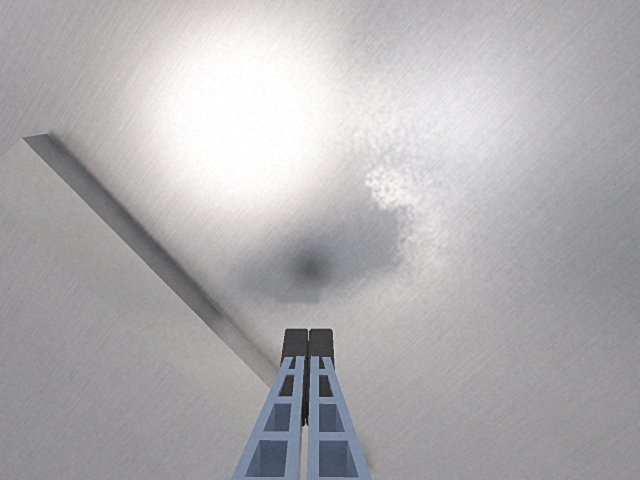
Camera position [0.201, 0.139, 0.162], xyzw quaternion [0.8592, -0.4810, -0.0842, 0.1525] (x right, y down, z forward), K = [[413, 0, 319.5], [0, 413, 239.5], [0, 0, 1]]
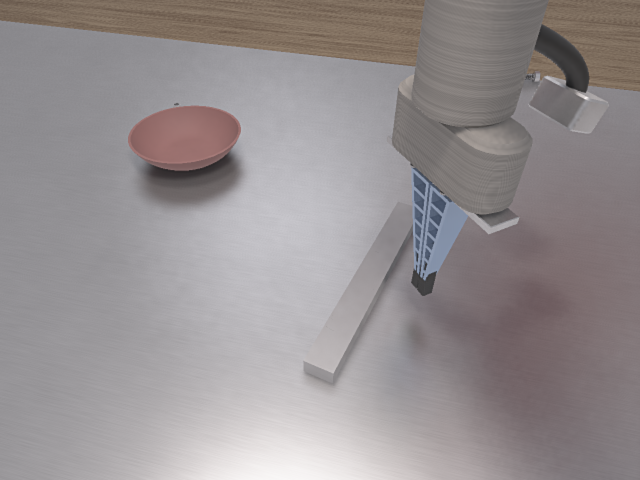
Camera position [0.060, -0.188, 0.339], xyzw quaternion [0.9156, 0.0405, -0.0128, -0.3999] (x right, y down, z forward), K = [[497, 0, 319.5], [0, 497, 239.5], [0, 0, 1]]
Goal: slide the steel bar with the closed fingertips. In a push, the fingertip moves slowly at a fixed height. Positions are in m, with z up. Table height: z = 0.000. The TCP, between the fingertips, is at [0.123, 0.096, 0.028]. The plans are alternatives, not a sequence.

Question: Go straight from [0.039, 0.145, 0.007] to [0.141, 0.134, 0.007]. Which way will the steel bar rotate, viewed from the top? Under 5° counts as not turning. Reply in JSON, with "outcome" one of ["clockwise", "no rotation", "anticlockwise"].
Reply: {"outcome": "clockwise"}

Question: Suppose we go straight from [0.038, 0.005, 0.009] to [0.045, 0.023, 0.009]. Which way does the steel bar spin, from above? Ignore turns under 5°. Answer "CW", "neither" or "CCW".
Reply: neither

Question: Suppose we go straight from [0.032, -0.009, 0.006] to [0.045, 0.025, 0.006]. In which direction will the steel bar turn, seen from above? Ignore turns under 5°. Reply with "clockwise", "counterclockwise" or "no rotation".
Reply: no rotation

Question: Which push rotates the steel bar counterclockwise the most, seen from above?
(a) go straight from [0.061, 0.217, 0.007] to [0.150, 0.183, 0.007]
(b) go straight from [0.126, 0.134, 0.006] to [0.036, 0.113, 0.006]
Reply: (b)

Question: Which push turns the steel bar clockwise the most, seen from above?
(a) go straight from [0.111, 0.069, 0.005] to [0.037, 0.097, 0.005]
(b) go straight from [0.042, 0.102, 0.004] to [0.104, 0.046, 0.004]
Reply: (a)
